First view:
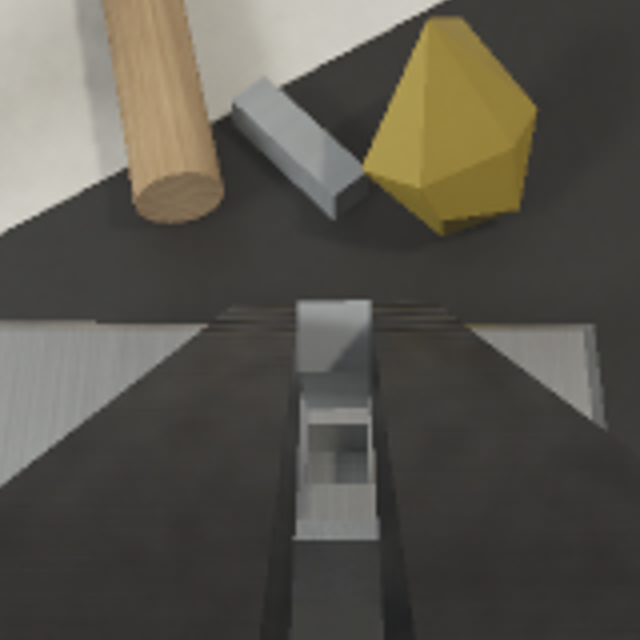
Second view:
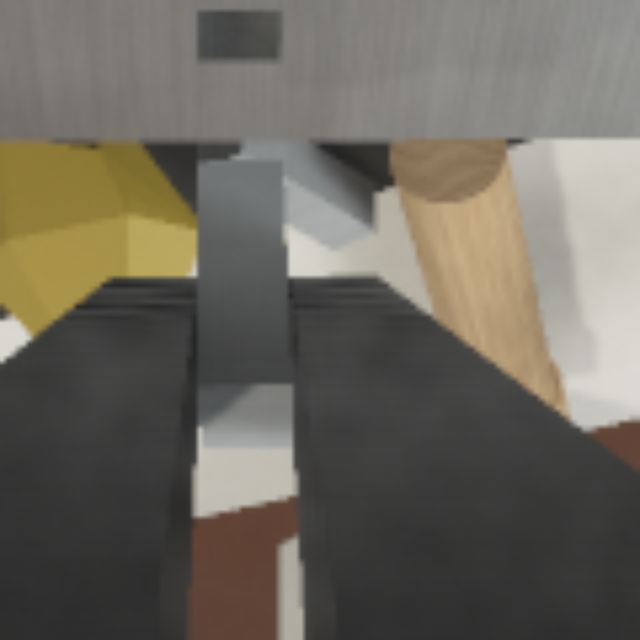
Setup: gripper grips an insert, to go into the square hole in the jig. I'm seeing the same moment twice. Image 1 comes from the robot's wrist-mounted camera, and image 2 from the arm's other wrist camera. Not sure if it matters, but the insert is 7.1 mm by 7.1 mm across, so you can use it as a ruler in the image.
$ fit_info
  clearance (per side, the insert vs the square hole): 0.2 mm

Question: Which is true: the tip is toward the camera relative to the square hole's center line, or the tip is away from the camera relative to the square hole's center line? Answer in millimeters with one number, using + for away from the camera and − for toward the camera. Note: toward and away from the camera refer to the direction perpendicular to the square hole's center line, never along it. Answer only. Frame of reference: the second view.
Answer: +3.5
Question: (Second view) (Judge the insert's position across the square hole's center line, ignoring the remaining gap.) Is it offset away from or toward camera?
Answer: Away
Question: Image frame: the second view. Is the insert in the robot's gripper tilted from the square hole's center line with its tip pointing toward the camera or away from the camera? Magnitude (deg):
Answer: away, 16.0 degrees
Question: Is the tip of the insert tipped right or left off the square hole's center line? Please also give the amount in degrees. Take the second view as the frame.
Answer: left, 0.6 degrees
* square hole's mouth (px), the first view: [338, 453]
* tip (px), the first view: [336, 377]
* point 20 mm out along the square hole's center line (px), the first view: [337, 382]
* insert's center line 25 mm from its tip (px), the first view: [334, 336]
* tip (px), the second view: [240, 191]
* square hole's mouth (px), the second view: [238, 36]
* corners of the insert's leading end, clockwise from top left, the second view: [198, 161], [282, 160], [282, 221], [200, 222]
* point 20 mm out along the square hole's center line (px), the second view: [239, 232]
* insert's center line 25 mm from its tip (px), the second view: [245, 416]
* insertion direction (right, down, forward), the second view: [-0.01, -0.80, 0.60]
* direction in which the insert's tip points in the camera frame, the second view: [-0.02, -0.60, 0.80]
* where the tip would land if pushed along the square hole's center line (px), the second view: [240, 59]
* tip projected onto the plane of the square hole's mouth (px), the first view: [337, 426]
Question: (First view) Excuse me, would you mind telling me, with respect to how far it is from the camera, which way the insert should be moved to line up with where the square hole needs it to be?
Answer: Nearer the camera
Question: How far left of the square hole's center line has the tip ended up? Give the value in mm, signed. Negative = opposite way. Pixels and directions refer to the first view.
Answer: +0.1
